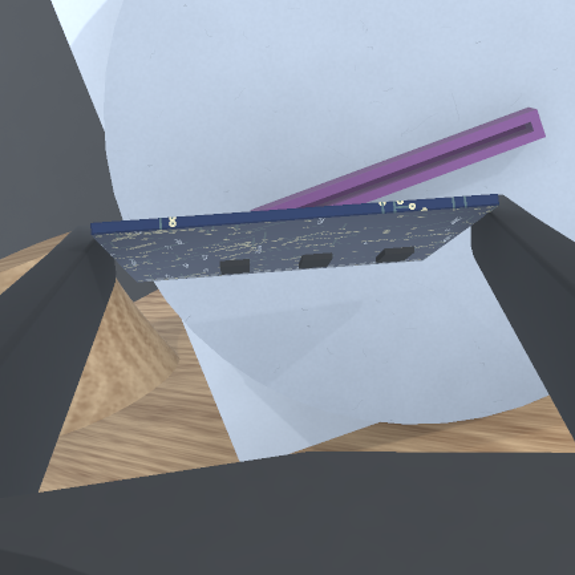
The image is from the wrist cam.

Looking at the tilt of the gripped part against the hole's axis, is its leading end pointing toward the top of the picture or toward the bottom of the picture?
down
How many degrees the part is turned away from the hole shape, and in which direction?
16° clockwise
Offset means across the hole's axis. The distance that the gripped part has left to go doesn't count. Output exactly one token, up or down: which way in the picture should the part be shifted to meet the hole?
up
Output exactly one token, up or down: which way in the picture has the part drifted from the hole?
down
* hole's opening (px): [396, 176]
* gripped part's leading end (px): [280, 267]
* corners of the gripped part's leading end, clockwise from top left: [140, 273], [418, 252], [418, 261], [141, 282]
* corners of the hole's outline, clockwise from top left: [263, 220], [528, 122], [532, 132], [266, 229]
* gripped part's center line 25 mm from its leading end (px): [286, 247]
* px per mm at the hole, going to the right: 5.2
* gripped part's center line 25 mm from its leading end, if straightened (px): [279, 303]
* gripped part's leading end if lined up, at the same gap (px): [399, 180]
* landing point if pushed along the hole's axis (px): [281, 261]
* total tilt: 21 degrees
